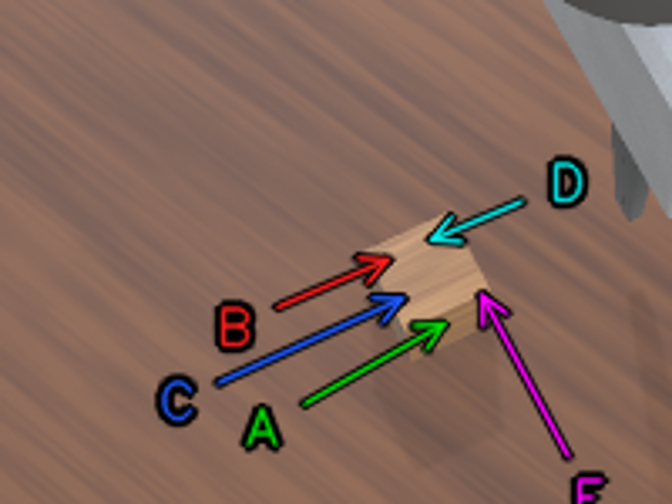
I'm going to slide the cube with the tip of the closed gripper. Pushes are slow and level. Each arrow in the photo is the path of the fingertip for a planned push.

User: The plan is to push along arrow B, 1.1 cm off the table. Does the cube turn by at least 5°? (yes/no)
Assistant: yes
